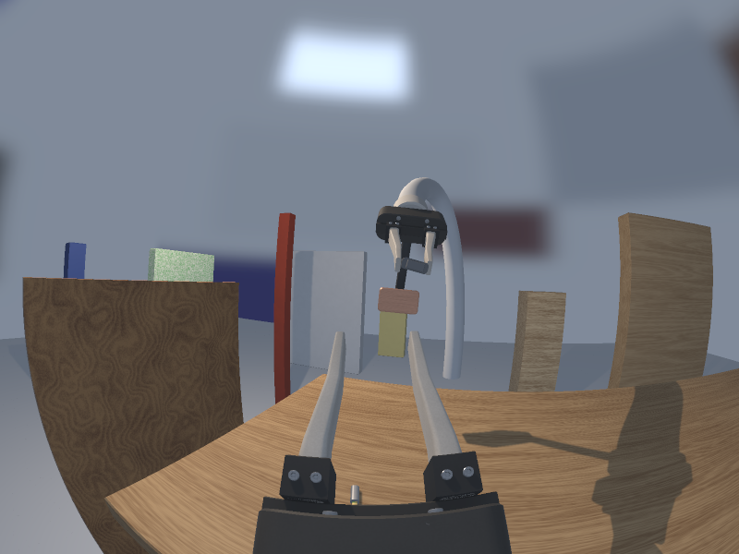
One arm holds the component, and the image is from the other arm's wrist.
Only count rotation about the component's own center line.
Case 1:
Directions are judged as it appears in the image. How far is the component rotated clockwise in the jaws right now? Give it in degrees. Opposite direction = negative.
10
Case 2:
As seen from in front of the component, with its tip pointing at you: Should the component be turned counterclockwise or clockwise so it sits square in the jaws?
Counterclockwise
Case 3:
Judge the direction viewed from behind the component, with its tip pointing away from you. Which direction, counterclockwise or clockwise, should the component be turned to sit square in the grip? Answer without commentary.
Clockwise
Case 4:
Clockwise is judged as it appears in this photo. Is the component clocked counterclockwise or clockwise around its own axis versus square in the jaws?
Clockwise
